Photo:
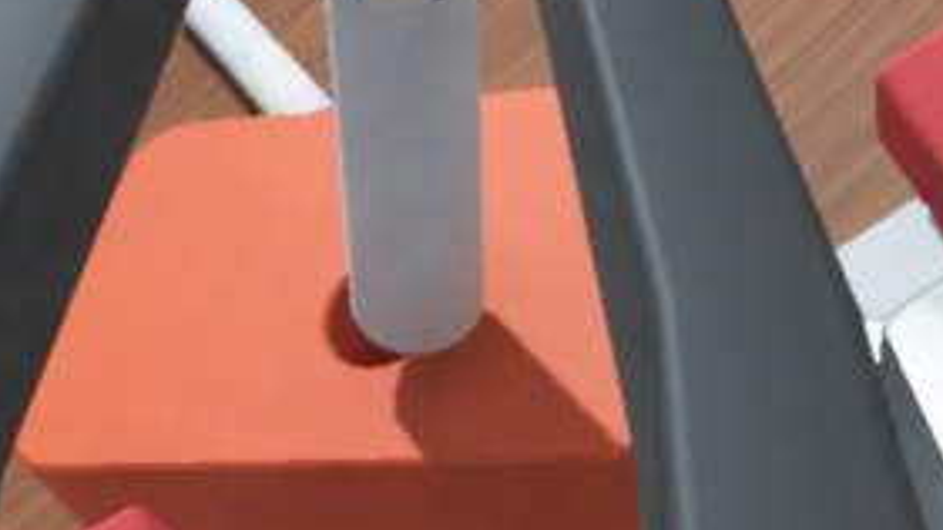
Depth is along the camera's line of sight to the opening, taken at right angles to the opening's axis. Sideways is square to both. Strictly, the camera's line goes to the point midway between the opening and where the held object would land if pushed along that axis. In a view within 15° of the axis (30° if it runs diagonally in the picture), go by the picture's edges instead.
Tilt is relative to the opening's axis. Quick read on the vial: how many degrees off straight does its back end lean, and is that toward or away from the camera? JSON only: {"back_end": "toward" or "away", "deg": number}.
{"back_end": "toward", "deg": 12}
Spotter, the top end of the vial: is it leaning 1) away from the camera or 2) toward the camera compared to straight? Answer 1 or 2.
2
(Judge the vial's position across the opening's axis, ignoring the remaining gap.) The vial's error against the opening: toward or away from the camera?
Toward
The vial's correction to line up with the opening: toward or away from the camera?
Away
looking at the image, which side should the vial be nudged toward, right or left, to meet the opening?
left
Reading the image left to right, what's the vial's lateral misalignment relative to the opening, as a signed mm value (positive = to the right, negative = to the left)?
+2.6 mm
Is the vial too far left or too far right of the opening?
right
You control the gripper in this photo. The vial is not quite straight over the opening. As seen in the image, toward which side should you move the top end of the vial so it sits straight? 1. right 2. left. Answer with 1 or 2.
2
